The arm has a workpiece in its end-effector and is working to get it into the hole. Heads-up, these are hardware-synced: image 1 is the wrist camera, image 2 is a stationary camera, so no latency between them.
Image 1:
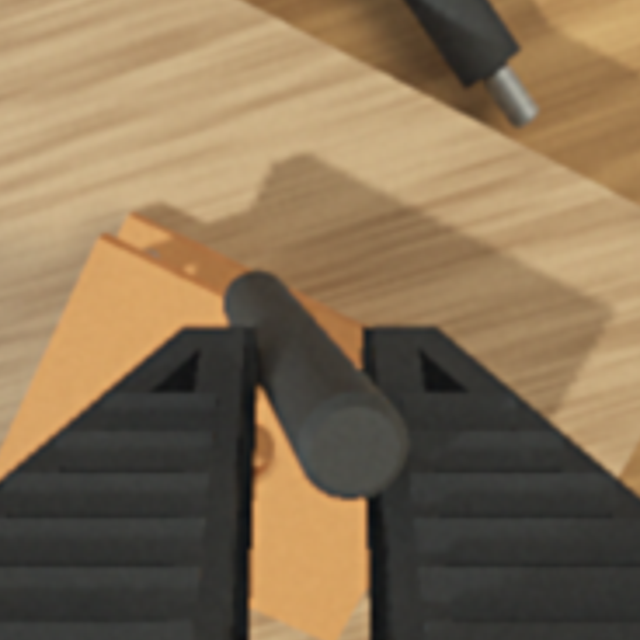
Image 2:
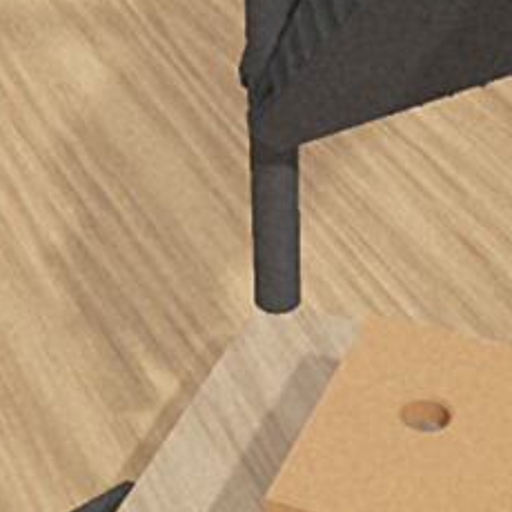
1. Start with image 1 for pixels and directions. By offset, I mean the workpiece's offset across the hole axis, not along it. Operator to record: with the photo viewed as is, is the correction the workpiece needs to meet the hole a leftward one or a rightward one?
Leftward
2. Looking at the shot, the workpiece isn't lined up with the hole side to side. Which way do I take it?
Left
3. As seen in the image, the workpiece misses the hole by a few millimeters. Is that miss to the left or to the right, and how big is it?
To the right, 3 mm
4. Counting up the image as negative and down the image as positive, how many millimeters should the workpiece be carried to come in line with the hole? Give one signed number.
+25 mm
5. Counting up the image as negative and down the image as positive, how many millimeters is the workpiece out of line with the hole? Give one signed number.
-25 mm
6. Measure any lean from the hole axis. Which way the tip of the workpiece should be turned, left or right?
It should be turned to the right.
